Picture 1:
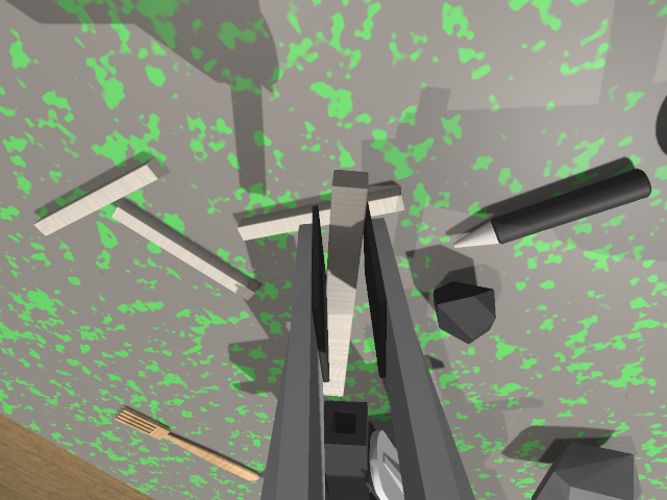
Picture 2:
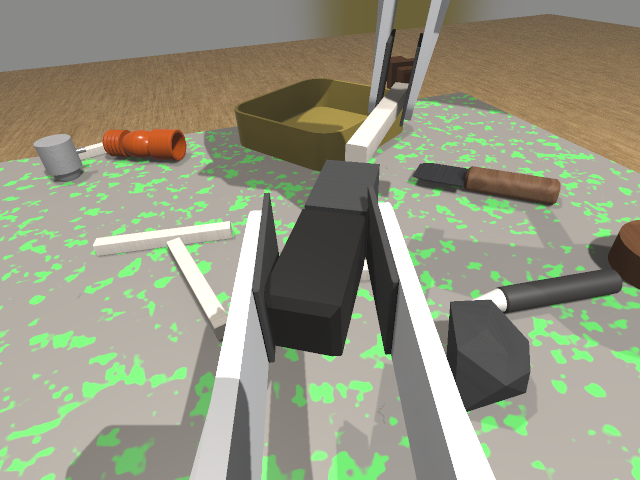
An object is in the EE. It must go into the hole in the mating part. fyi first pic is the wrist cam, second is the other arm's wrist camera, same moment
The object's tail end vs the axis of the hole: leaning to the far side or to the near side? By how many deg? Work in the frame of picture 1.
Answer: Far side, 1°
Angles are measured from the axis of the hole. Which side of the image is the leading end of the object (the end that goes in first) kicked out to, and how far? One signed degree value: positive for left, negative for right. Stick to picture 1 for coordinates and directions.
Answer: 8°
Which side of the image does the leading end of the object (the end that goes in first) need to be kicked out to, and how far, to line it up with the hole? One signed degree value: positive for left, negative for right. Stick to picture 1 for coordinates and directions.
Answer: -8°
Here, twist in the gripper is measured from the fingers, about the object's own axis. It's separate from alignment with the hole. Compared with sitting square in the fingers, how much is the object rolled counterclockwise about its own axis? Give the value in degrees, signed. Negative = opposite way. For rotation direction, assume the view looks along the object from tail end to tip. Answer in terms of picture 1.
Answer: -5
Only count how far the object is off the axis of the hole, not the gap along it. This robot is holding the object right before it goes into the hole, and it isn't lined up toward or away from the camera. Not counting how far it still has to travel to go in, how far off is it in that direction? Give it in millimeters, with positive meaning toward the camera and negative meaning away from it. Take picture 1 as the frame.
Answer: -1.8 mm
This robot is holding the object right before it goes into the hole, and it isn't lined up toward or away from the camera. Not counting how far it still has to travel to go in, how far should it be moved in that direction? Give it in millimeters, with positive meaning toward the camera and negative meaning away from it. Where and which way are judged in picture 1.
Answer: +1.8 mm
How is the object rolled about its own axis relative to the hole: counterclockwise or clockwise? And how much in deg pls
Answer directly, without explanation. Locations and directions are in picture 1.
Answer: Counterclockwise, 2°
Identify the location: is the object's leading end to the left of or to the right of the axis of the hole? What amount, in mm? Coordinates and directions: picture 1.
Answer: Left, 2.6 mm
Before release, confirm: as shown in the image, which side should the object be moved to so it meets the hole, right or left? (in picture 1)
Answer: Right
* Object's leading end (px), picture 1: (331, 384)
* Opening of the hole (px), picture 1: (344, 422)
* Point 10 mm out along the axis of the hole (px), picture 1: (342, 407)
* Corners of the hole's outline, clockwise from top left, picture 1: (333, 410), (356, 411), (355, 434), (331, 432)
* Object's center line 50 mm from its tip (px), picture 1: (342, 268)
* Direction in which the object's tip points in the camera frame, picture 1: [-0.06, 0.80, 0.60]
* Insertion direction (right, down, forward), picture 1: [0.07, 0.78, 0.62]
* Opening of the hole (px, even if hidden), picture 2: (352, 184)
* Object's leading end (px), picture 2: (355, 155)
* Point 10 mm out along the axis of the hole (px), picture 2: (358, 168)
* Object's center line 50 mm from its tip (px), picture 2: (389, 108)
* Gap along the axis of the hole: 21.2 mm
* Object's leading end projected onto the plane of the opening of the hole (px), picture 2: (343, 187)
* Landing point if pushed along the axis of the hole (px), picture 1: (336, 418)
